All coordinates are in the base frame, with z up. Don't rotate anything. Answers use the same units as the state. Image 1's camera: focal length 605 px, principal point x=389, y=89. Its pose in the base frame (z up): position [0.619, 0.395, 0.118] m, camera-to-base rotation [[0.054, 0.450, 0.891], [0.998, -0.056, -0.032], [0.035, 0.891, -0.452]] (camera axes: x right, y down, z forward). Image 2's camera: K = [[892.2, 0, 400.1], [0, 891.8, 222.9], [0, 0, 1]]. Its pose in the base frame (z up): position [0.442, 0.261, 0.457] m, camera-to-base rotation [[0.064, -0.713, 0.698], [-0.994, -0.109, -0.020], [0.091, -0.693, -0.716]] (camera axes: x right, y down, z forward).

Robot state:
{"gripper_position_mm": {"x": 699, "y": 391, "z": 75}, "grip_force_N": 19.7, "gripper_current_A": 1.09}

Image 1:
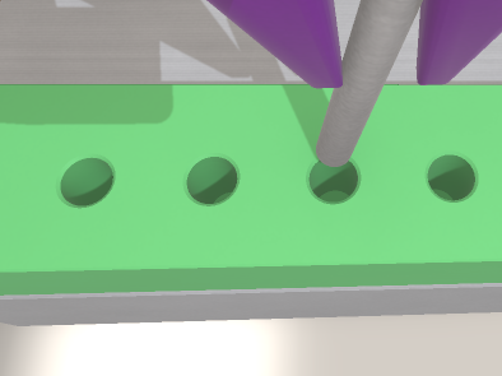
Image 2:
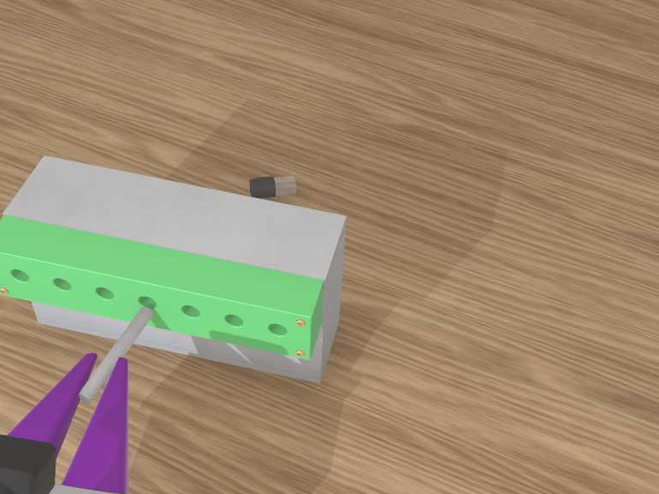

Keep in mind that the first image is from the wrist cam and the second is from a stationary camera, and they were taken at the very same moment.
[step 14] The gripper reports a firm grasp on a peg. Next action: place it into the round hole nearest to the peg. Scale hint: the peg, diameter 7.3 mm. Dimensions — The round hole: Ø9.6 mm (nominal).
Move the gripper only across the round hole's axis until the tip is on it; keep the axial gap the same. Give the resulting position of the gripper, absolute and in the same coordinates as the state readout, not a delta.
{"x": 699, "y": 391, "z": 80}
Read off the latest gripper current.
1.09 A
